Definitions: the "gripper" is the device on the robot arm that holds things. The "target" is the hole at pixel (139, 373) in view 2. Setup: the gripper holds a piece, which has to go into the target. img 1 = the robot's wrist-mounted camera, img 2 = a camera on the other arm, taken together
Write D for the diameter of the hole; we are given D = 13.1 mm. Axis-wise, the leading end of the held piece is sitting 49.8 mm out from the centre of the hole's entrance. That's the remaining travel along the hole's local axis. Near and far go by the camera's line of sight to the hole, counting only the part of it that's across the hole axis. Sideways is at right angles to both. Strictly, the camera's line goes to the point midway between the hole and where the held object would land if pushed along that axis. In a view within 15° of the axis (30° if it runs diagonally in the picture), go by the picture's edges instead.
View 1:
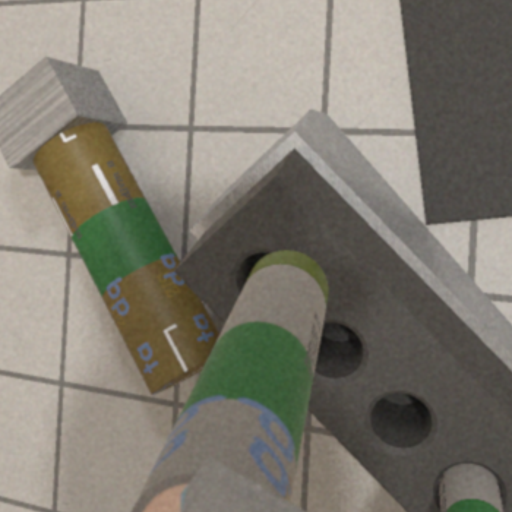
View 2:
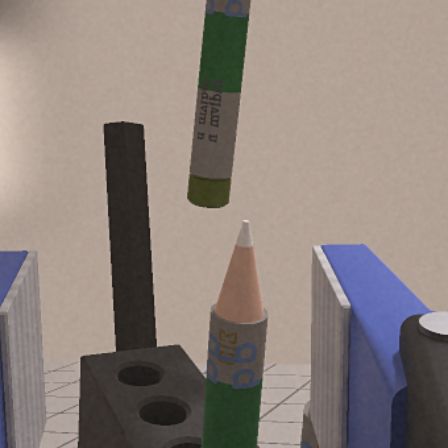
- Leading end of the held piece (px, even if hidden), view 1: [288, 287]
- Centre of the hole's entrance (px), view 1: [264, 282]
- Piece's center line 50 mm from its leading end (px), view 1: [239, 433]
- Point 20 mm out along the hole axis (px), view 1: [249, 315]
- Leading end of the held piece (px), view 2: [207, 203]
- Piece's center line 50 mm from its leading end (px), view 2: [225, 32]
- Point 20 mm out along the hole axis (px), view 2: [142, 309]
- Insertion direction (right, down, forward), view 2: [-0.05, 0.97, 0.23]
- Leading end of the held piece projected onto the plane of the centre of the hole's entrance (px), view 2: [197, 358]
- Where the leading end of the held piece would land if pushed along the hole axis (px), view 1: [317, 208]

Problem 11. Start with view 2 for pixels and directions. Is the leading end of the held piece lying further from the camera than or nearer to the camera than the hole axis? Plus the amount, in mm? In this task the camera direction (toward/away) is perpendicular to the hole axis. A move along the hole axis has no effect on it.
Further, 11.1 mm

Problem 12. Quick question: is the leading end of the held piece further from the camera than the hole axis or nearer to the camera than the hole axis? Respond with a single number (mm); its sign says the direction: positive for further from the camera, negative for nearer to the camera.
11.1

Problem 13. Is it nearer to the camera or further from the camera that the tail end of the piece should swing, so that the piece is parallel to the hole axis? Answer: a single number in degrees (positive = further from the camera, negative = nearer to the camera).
-1

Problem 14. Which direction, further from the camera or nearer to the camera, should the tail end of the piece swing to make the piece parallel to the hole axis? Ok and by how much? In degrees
Nearer, 1 degree

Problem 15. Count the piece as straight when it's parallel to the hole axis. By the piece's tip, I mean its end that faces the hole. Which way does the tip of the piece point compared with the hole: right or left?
Left

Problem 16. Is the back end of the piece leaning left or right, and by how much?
Right, 2°

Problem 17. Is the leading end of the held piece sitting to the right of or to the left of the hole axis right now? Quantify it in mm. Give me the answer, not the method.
Right, 17.1 mm

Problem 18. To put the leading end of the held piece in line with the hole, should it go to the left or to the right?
Left

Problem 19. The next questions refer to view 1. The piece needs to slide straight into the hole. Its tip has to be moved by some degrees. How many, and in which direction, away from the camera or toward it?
3 degrees, toward the camera.
